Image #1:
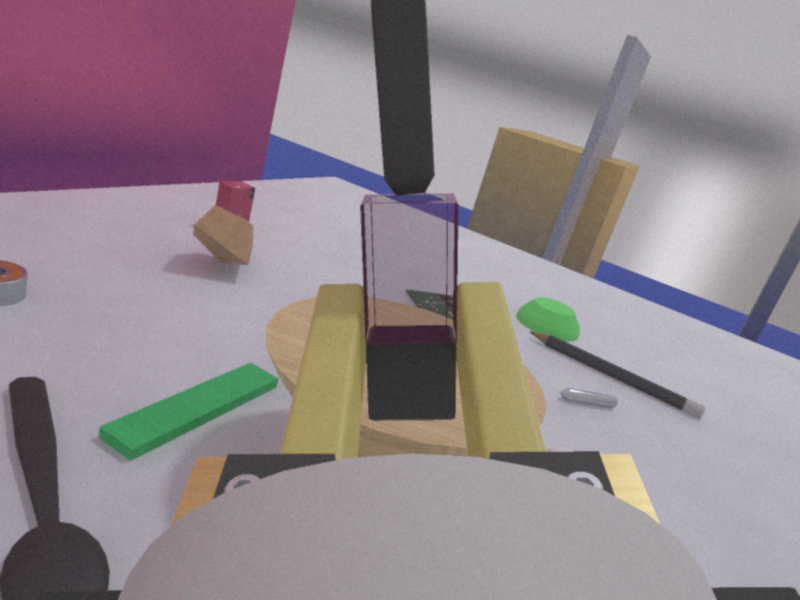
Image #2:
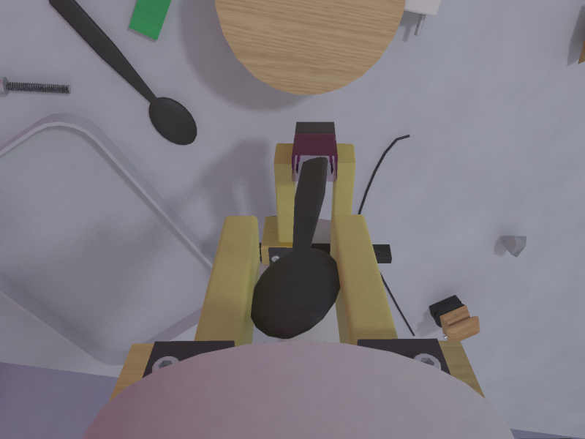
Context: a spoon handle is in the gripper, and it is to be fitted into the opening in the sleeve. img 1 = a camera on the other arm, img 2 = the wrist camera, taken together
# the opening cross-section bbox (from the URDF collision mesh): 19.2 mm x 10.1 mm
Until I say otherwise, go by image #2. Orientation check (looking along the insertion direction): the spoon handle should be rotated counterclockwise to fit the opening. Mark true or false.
False
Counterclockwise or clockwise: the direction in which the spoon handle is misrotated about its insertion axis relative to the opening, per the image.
counterclockwise
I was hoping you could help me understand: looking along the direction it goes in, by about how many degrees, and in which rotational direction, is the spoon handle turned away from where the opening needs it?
16° counterclockwise
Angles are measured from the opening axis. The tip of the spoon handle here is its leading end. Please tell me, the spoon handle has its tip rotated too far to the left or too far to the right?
Too far to the right.
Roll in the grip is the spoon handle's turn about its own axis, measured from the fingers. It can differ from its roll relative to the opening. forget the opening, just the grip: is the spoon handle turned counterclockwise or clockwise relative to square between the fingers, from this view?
counterclockwise
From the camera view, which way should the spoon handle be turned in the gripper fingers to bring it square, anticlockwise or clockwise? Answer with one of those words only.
clockwise
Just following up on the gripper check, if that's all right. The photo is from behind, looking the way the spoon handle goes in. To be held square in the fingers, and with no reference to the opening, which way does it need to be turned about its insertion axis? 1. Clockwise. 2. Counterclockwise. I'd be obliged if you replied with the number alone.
1
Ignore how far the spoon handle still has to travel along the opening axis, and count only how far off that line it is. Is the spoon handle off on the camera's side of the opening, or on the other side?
the camera's side
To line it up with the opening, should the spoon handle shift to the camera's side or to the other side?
the other side
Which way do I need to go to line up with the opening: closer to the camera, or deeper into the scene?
Deeper into the scene.
